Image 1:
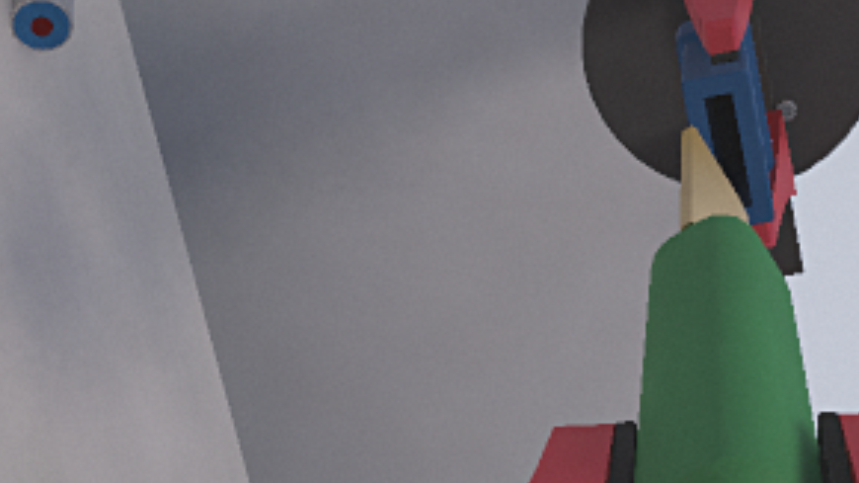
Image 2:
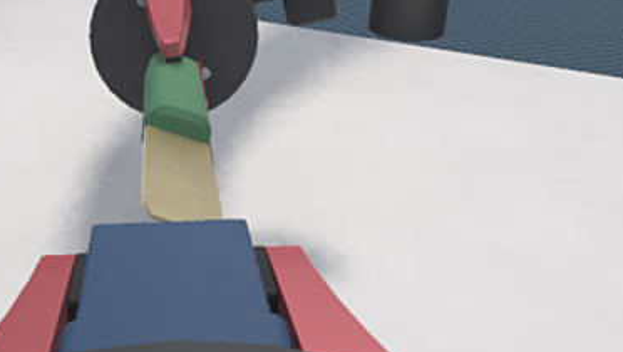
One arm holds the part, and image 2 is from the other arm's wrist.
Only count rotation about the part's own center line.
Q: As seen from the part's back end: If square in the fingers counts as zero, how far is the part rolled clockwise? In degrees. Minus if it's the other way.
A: -28
